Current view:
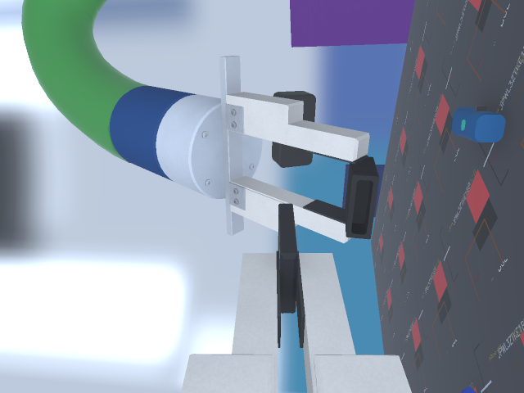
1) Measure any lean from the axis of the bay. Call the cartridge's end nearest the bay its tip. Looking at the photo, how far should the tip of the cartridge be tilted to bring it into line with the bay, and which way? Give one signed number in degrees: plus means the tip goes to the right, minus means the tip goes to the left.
8.9°

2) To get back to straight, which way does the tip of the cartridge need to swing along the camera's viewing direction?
Away from the camera

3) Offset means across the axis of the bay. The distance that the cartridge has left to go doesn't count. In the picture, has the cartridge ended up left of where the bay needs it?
Yes

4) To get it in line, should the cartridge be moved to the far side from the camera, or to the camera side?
To the far side from the camera, 1 mm.

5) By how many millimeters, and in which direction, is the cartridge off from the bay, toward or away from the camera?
1 mm toward the camera

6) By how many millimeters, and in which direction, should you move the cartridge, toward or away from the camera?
1 mm away from the camera
